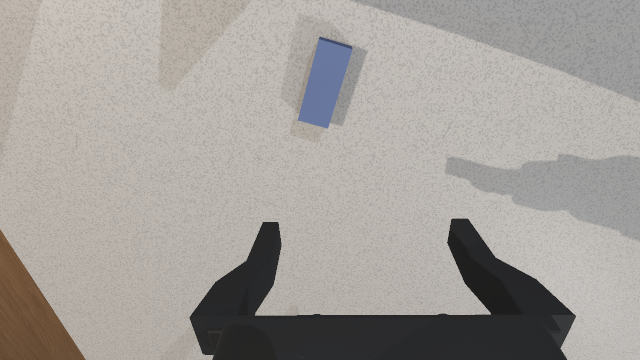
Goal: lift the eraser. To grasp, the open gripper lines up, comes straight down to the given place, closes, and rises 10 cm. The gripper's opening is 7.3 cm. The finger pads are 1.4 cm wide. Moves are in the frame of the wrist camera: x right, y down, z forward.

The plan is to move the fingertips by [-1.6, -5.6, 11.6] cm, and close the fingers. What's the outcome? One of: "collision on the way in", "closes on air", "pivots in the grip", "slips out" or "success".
closes on air

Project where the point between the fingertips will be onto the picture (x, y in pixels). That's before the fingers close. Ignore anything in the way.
[323, 137]

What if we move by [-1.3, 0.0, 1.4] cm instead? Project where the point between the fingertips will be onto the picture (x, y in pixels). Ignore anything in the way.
[332, 228]

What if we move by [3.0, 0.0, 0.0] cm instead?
[432, 232]
